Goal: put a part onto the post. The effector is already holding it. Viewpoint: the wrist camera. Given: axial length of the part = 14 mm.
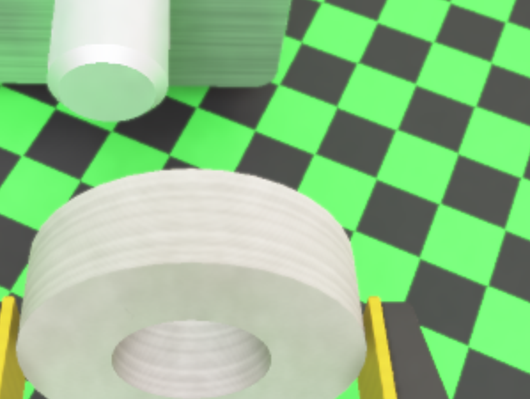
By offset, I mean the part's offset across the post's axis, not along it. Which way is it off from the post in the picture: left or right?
Right
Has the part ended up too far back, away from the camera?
No
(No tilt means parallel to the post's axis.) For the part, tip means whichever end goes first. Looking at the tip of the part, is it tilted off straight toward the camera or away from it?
Away
